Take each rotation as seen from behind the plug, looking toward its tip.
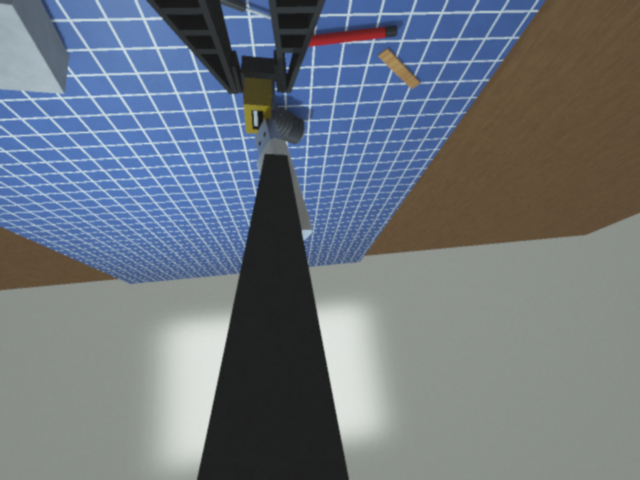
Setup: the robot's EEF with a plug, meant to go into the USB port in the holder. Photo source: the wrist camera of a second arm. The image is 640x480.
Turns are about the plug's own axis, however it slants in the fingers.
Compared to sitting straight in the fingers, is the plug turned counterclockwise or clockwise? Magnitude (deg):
clockwise, 24 degrees
